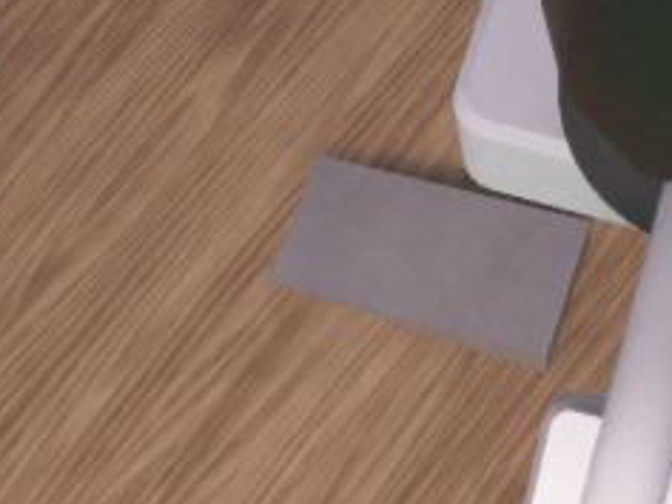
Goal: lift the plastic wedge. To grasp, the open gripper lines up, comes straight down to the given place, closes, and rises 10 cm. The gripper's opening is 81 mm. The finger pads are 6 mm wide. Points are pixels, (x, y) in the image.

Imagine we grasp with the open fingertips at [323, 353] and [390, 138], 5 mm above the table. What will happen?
It's held firmly, and lifts cleanly.
